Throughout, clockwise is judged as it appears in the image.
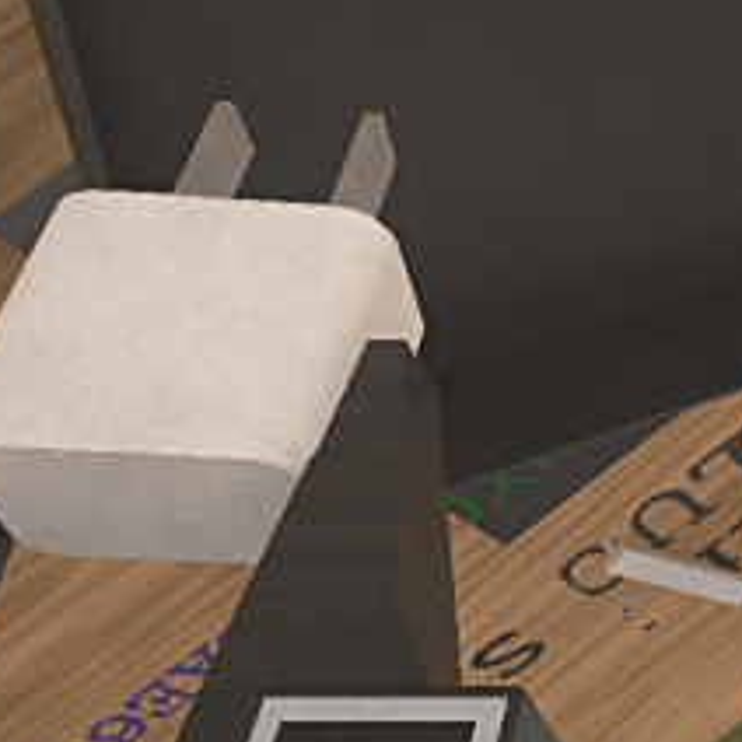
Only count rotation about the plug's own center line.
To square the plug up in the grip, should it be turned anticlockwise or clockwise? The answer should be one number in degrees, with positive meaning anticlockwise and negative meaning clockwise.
+8
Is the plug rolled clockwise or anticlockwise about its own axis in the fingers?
clockwise
